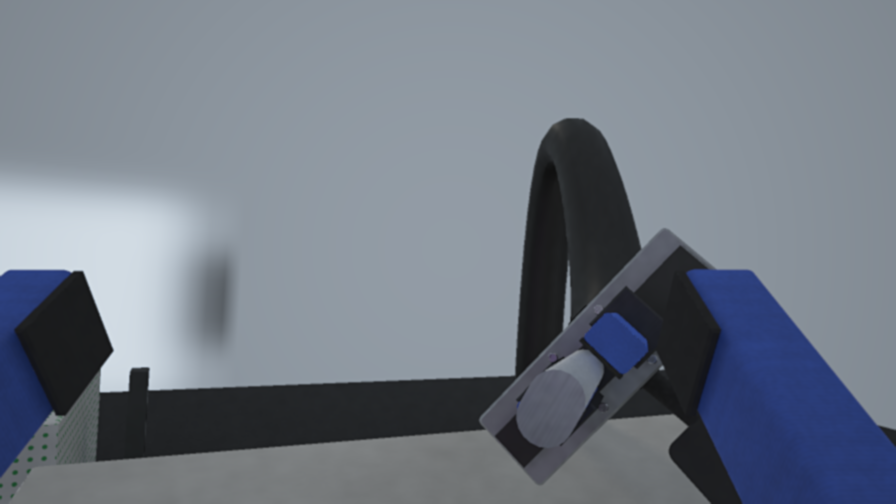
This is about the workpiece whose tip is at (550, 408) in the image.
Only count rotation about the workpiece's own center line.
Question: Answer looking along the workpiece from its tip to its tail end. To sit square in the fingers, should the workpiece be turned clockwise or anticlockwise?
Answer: Clockwise

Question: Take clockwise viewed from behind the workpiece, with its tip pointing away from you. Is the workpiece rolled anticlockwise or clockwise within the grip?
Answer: Clockwise

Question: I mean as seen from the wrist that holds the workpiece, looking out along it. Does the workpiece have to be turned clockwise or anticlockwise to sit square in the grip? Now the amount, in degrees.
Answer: 14° anticlockwise
